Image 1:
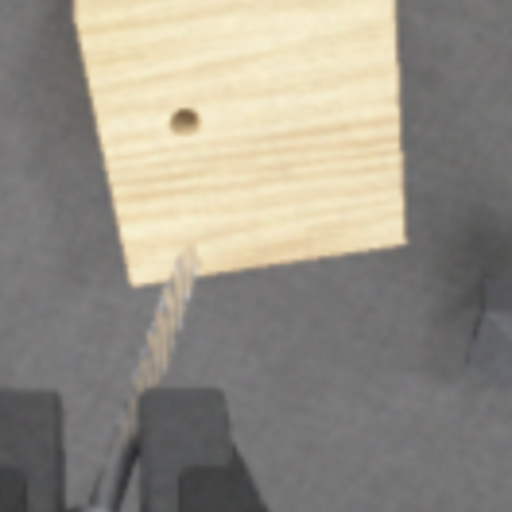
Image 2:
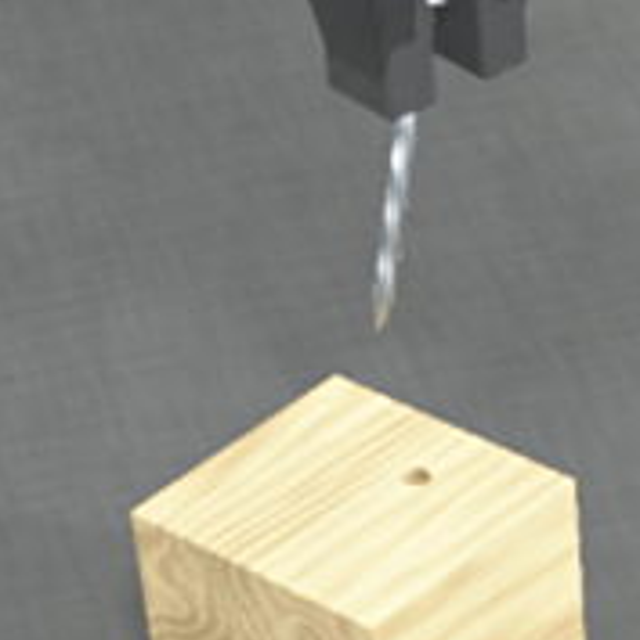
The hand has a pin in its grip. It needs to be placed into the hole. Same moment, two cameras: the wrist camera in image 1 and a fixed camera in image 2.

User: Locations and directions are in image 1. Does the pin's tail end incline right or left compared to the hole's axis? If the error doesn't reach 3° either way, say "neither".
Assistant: left
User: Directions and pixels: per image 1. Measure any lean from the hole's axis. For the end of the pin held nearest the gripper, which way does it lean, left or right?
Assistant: left
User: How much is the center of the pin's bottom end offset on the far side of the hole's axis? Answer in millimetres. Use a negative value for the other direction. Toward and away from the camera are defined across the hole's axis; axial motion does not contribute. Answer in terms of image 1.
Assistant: 5
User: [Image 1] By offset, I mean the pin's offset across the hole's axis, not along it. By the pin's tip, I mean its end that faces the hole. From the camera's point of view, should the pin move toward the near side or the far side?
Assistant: Toward the near side.
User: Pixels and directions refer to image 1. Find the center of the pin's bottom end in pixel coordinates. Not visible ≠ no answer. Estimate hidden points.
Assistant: [194, 242]
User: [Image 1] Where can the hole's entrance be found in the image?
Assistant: [185, 122]
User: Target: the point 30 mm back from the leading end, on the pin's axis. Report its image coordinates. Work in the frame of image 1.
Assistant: [130, 430]
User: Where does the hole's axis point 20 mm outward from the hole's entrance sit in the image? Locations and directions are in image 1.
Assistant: [201, 206]
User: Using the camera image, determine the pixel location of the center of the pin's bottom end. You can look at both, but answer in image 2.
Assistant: [379, 328]
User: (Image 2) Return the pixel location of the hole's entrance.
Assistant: [416, 476]
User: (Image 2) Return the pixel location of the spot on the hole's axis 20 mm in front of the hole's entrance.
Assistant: [403, 339]
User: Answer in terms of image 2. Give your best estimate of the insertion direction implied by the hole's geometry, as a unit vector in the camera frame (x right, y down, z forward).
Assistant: [0.07, 0.76, 0.65]
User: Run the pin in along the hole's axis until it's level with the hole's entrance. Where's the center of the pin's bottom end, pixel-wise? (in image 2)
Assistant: [392, 457]
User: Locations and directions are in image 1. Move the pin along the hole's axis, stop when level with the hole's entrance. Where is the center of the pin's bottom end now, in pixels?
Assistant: [180, 160]
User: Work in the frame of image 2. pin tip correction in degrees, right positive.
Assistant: 13
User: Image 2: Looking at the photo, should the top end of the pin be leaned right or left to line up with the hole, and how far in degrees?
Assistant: Left, 13°
